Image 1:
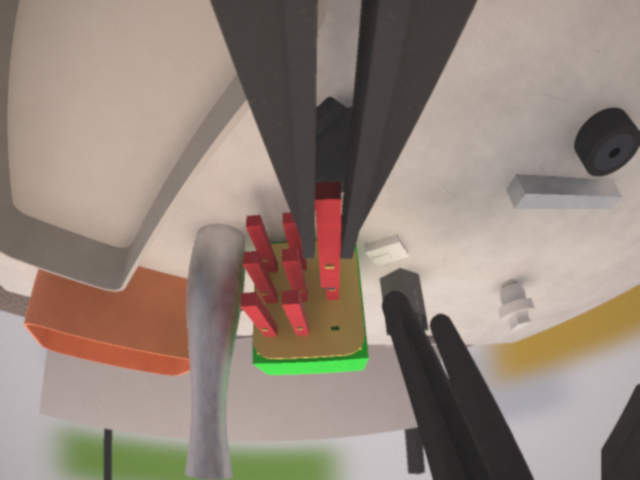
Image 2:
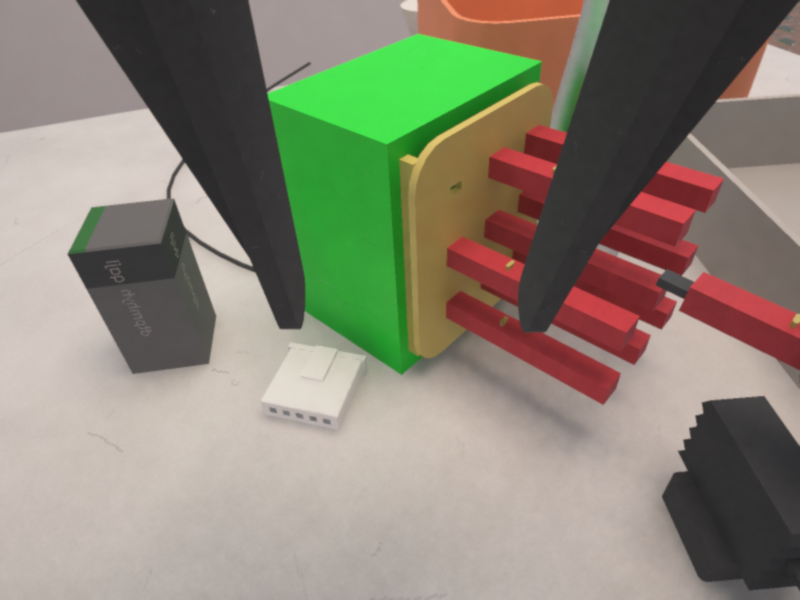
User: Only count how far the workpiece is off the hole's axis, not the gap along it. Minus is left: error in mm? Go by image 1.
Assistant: -1.0 mm
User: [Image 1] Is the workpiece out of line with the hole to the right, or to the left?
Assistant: left
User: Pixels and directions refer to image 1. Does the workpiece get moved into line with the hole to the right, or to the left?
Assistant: right
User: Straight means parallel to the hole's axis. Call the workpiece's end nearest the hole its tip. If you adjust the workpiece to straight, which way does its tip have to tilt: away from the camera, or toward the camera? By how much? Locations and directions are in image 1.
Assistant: Away from the camera, 3 degrees
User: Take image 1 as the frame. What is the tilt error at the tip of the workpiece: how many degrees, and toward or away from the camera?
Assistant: 3° toward the camera
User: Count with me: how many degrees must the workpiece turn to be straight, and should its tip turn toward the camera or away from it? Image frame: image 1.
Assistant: 3 degrees, away from the camera.
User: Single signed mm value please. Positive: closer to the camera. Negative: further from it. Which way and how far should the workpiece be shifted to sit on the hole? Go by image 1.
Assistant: 2.4
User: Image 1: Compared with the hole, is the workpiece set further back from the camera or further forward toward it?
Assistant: Further back
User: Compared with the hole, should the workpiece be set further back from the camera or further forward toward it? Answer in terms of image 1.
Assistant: Further forward
